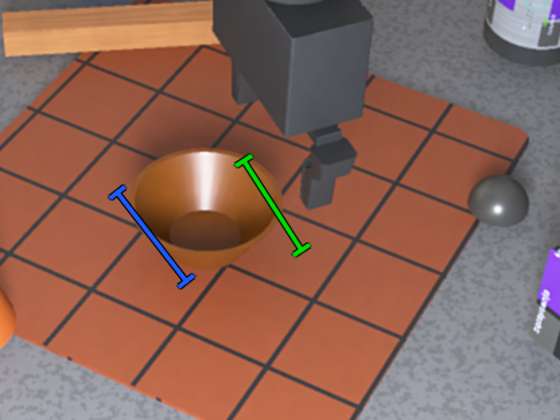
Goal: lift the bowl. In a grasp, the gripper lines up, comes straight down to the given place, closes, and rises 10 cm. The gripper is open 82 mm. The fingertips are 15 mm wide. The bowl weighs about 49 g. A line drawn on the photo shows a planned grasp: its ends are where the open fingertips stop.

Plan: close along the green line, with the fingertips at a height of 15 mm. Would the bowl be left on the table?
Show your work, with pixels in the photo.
Open fingertips: (243, 160) and (301, 250)
Way in: clear.
The fingers overlap it by 18 mm from their tips.
They meet a corner or a slope.
That's too steep for friction to hold.
Answer: Yes.
